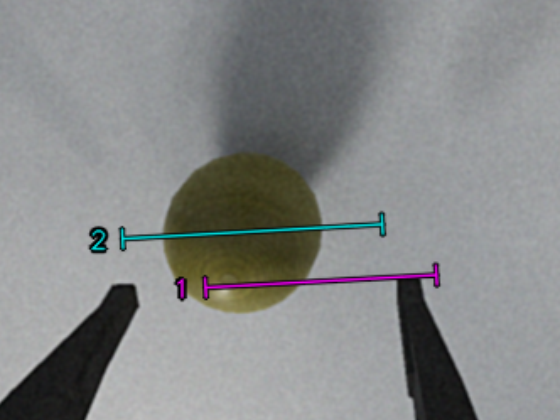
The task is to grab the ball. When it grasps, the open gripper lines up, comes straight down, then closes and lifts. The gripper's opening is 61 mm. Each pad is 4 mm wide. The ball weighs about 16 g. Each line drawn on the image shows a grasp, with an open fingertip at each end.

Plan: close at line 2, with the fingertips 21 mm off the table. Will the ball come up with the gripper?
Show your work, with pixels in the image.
Open fingertips: [122, 238] and [382, 224]
Way in: clear.
The fingers overlap it by 16 mm from their tips.
Width at the pads: 35 mm
Once gripped, the pads press on it about 10° from head-on.
Weight: about 16 g
Center of mass: [244, 230], 2 mm horizontally from the middle of where it's gripped
The pads can hold that.
Answer: Yes.
